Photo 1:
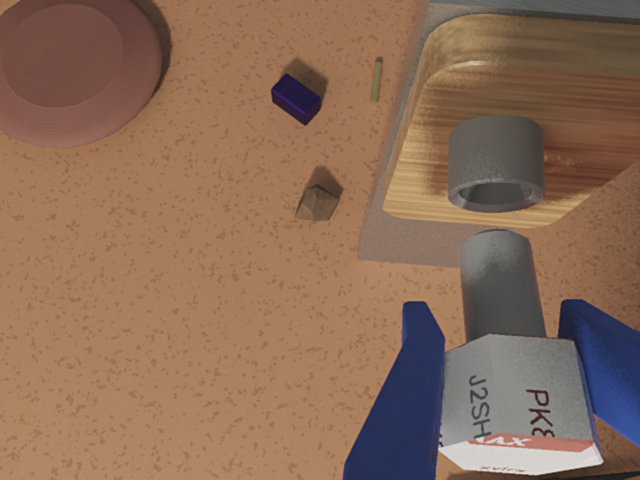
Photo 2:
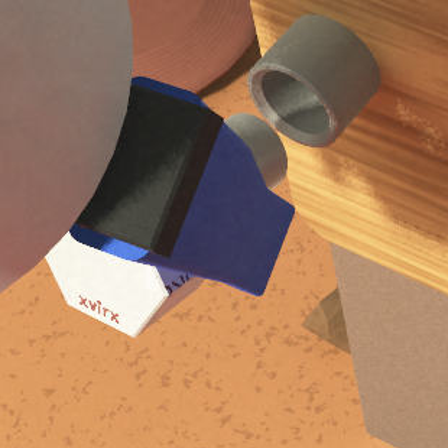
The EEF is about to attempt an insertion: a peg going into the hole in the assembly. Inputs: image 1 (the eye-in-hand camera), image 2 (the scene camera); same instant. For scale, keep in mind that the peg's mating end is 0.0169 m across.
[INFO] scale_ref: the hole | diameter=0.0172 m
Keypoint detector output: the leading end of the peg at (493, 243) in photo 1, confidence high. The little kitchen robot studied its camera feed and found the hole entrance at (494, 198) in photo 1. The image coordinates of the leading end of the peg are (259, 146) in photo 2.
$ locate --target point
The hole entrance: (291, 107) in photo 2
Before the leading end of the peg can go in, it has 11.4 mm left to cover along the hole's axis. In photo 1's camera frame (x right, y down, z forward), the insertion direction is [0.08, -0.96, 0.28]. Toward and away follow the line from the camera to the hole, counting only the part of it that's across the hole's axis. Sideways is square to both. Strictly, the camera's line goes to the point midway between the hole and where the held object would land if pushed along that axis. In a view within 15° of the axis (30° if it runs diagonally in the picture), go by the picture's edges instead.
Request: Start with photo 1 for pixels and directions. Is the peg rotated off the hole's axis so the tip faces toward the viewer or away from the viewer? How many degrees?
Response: 17° away
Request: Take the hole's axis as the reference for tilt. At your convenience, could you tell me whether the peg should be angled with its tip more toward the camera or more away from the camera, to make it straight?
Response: Toward
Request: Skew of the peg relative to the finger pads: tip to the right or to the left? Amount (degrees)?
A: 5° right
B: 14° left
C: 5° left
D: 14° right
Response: A
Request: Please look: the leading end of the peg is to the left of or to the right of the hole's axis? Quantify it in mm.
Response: 0.4 mm left
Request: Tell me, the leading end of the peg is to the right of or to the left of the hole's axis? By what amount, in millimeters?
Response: 0.4 mm left
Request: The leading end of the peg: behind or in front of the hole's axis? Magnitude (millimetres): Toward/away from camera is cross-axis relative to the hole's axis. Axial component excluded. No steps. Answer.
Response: 1.0 mm behind
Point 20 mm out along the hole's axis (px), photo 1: (495, 277)
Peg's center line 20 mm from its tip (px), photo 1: (502, 319)
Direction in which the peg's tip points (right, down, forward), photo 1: [0.07, -0.83, 0.55]
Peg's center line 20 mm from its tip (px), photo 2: (198, 190)
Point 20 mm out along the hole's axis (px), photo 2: (233, 171)
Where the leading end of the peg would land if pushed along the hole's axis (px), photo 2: (291, 110)
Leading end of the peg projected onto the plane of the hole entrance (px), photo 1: (493, 199)
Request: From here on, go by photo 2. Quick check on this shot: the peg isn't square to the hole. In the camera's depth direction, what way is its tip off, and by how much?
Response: Away from the camera, 15°
